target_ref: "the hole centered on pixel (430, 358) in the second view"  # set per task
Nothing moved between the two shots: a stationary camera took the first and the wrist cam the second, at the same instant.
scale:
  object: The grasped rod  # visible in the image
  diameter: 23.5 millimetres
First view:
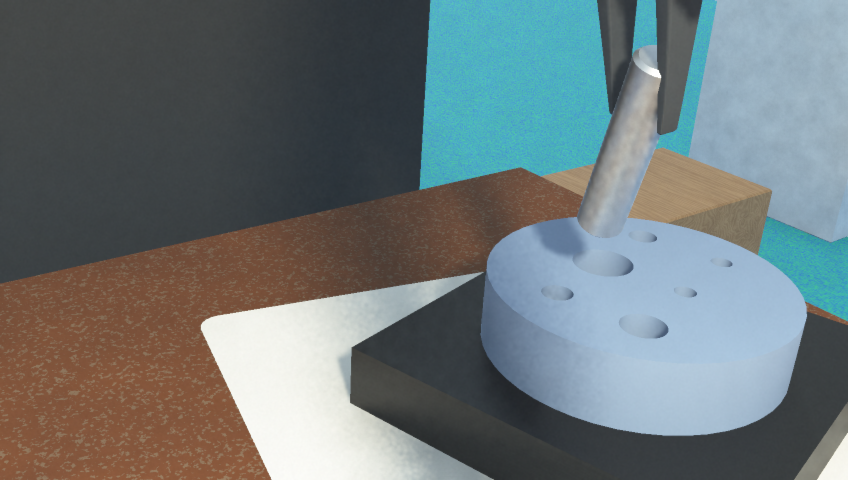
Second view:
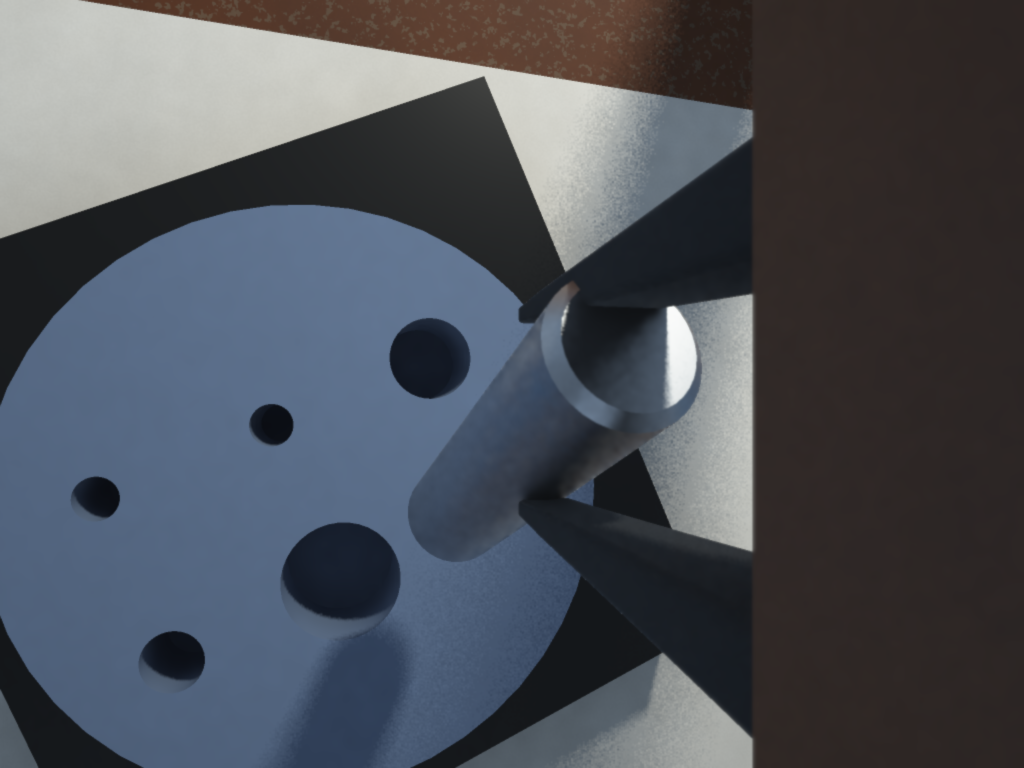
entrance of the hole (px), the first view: [643, 325]
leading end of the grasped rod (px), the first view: [599, 223]
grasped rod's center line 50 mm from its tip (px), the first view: [627, 147]
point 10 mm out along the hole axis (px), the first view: [646, 307]
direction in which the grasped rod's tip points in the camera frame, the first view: [-0.13, 0.69, 0.71]
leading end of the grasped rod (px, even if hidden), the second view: [453, 515]
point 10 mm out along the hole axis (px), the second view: [434, 356]
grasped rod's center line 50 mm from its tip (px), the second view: [515, 455]
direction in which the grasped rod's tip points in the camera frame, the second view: [-0.31, 0.37, 0.87]
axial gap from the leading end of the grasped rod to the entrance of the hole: 37.2 mm
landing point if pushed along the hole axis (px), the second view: [435, 497]
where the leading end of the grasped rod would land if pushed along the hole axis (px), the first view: [589, 289]
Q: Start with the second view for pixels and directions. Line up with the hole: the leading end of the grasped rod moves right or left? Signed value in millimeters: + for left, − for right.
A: 1.5
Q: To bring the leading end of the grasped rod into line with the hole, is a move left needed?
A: yes
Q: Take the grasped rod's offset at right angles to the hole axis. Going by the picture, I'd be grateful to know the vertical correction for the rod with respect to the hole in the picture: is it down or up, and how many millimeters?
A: Up, 40.8 mm
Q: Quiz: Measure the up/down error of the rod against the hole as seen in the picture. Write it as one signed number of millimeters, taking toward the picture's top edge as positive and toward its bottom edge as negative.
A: -40.8 mm
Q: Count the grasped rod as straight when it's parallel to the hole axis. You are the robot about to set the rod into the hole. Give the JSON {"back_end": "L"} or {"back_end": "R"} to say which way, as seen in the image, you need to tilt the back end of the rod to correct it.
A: {"back_end": "L"}
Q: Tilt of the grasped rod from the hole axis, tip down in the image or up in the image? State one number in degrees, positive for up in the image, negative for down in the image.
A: -20
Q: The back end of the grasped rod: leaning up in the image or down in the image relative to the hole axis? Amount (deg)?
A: up, 20°
